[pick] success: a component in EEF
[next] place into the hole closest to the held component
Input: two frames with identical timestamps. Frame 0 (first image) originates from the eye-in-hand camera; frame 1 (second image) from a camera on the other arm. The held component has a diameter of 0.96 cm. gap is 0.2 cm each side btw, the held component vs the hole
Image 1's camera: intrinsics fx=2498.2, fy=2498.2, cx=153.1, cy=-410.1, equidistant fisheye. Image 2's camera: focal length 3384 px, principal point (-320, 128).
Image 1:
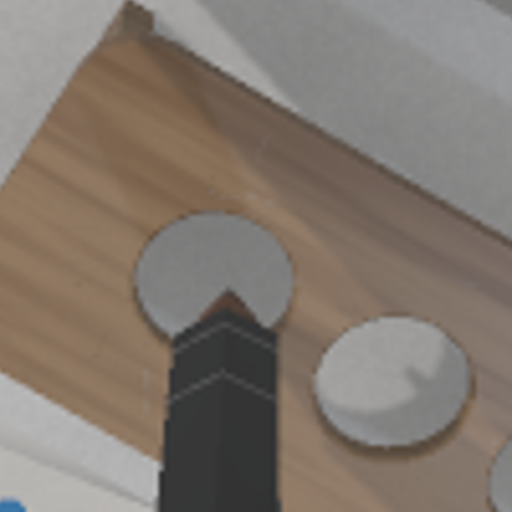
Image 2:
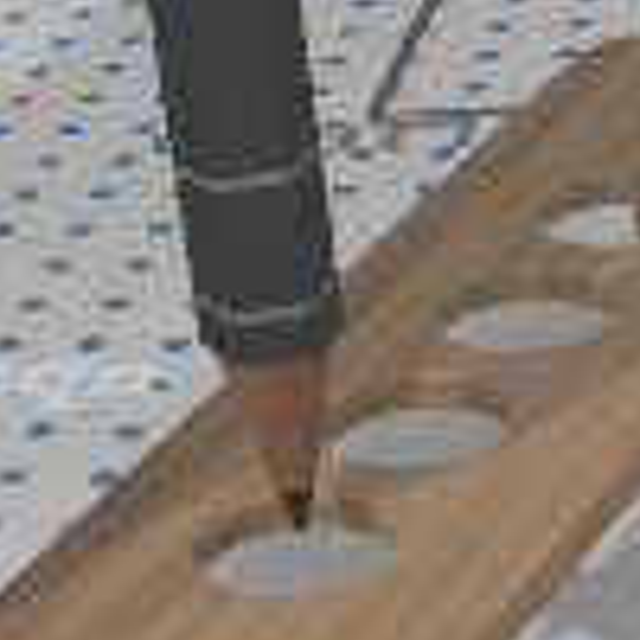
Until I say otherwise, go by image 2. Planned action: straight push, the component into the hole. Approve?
Yes. It's lined up and straight, so guide it straight in.
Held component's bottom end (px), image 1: (229, 293)
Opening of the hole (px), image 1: (214, 288)
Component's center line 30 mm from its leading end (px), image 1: (223, 442)
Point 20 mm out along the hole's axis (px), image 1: (208, 382)
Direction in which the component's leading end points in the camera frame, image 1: [0.04, -0.10, 0.99]
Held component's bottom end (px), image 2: (300, 528)
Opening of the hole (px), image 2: (296, 541)
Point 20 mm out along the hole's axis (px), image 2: (257, 276)
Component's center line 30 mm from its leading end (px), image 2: (242, 126)
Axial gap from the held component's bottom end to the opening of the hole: 0.2 mm
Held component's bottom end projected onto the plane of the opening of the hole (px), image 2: (301, 530)
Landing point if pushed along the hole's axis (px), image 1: (229, 293)
